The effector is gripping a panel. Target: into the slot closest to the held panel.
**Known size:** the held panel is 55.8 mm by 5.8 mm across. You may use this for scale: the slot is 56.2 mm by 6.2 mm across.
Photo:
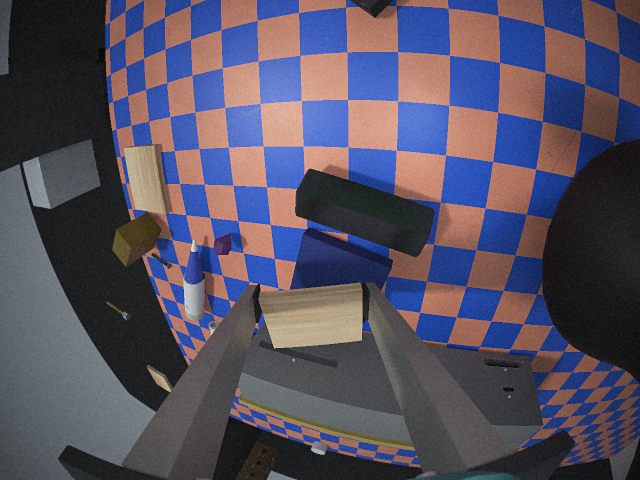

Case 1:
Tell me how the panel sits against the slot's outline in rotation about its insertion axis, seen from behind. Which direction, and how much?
Counterclockwise, 20.9 degrees
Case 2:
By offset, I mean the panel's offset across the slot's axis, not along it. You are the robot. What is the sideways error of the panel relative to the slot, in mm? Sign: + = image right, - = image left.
+13.8 mm
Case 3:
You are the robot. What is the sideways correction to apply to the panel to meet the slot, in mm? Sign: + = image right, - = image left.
-13.8 mm
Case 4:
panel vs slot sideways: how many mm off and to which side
13.8 mm, right
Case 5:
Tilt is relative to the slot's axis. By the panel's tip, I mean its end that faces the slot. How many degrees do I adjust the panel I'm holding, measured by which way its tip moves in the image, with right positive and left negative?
-5.4°
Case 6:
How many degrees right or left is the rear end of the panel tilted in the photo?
5.4° left.
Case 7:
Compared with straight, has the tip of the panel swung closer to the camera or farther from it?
farther
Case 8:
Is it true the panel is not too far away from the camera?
Yes
